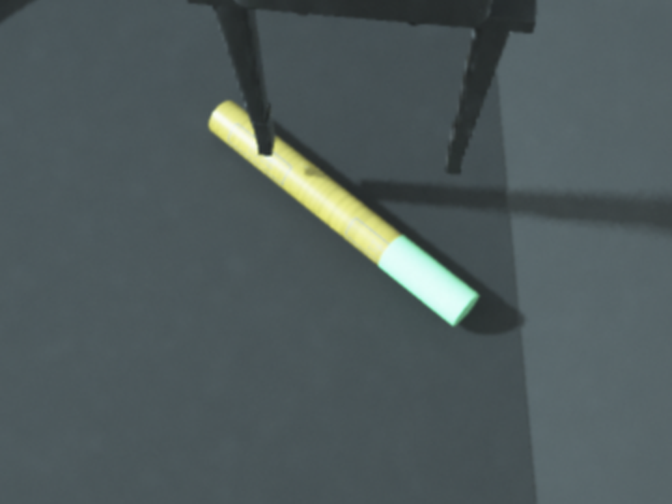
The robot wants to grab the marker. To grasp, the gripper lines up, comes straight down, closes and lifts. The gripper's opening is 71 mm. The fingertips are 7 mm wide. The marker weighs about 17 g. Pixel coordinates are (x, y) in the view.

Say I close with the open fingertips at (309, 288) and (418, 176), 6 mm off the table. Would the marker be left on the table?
No.
